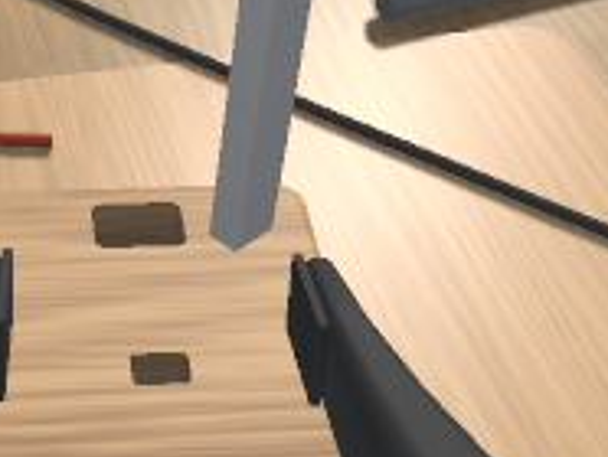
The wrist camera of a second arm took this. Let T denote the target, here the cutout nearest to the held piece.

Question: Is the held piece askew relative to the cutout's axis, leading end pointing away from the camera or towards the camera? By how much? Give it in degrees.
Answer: towards, 3°
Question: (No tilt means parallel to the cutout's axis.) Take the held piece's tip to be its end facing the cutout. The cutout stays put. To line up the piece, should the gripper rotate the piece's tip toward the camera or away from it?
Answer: Rotate the tip 3° away from the camera.
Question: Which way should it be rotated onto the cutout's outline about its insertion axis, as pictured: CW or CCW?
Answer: CW
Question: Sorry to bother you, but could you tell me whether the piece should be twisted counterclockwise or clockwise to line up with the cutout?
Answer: Clockwise
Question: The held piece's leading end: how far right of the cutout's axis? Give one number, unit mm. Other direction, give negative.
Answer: +8.7
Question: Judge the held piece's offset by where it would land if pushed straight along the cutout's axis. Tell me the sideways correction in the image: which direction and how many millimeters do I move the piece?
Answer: Left, 8.7 mm
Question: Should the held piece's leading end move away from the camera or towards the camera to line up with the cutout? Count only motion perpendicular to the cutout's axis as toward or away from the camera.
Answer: towards
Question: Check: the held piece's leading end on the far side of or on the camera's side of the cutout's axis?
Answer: far side
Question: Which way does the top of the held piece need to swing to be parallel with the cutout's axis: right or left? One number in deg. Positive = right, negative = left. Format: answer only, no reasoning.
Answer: +1
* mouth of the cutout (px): (160, 368)
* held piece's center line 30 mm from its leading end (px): (268, 47)
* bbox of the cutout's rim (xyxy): [129, 351, 192, 385]
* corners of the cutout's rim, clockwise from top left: (129, 354), (187, 351), (192, 383), (133, 385)
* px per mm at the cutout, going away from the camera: 5.0
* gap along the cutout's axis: 28.6 mm
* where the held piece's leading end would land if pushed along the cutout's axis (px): (218, 363)
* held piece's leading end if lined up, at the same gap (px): (176, 235)
